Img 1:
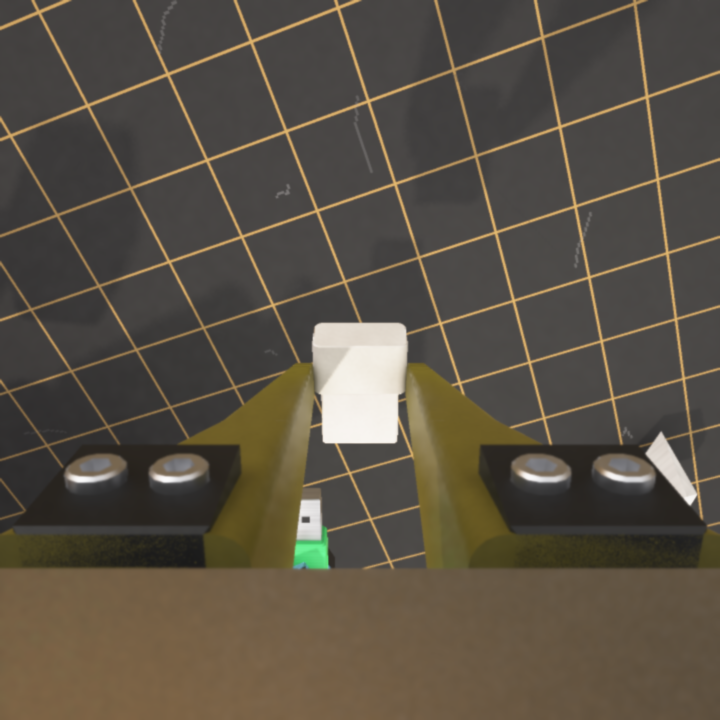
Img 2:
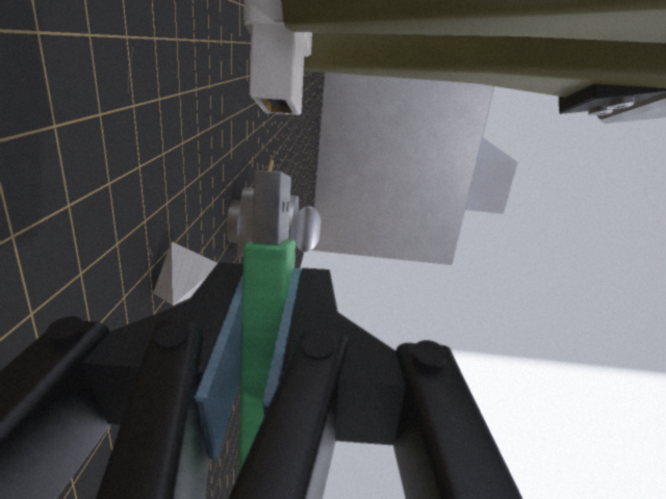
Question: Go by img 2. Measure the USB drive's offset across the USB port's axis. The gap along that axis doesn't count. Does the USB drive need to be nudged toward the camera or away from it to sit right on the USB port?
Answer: Away from it
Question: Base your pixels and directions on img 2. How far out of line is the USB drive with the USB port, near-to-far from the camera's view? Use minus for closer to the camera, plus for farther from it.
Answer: -15 mm
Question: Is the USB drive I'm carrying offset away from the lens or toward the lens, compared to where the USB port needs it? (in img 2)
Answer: It's offset toward the lens.
